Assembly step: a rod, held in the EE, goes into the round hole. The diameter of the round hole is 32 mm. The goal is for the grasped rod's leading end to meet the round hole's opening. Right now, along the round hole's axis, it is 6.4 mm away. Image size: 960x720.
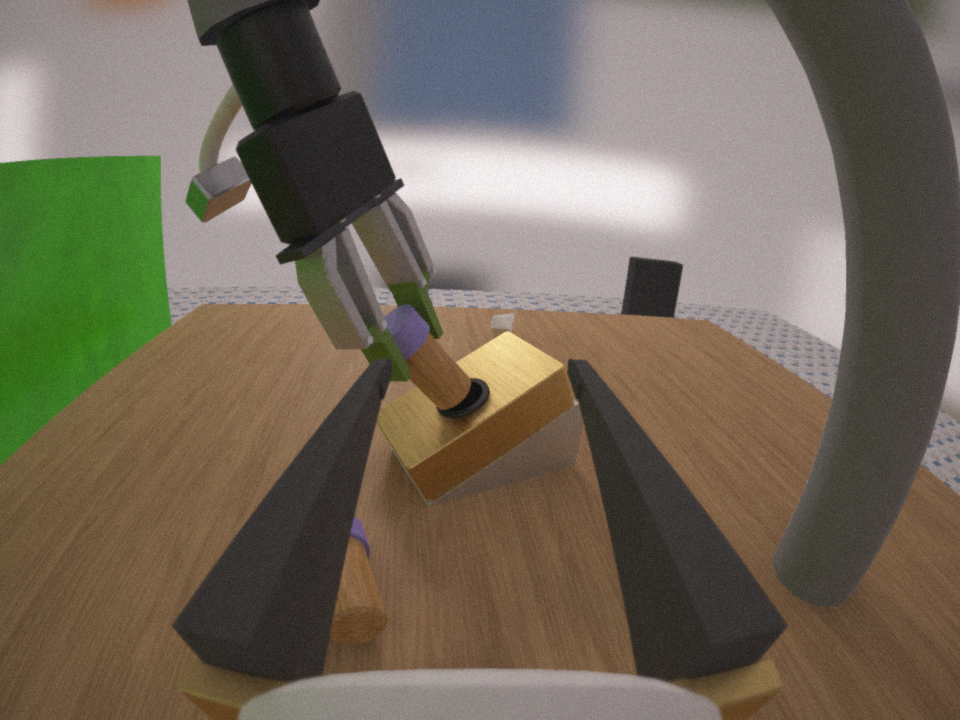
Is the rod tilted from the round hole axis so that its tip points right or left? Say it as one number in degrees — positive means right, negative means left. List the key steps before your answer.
Tip at (454, 393)
50 mm back along its center line: (410, 347)
If it were straight, that would be at (428, 337)
The difference has a component of 20.3 px left
At about 1.51 px/mm, that's 20.3 / 1.51 = 13.4 mm
Its rear end leans asin(13.4 / 50) = 16° that way, so its tip points right
Answer: +16
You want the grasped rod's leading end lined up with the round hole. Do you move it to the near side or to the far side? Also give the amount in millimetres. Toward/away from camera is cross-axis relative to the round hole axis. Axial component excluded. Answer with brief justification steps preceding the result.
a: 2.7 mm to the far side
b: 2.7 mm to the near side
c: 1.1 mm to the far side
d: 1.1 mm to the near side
Tip at (454, 393), round hole at (461, 395)
Gap along the axis ≈ 6.4 mm
Pushed straight in, it lands at (457, 400)
Its miss has a component of 2.2 px to the near side
Scale that way ≈ 0.81 px/mm
Offset = 2.2 / 0.81 = 2.7 mm
Answer: a
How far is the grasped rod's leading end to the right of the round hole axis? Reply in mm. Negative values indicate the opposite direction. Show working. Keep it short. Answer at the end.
Tip at (454, 393), round hole at (461, 395)
Gap along the axis ≈ 6.4 mm
Pushed straight in, it lands at (457, 400)
Its miss has a component of 5.5 px left
Scale that way ≈ 1.38 px/mm
Offset = 5.5 / 1.38 = 4.0 mm
Answer: -4.0
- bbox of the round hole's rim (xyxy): [441, 381, 482, 411]
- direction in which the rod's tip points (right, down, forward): [0.56, 0.65, 0.52]
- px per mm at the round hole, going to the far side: 0.8
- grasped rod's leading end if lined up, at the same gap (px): (458, 389)
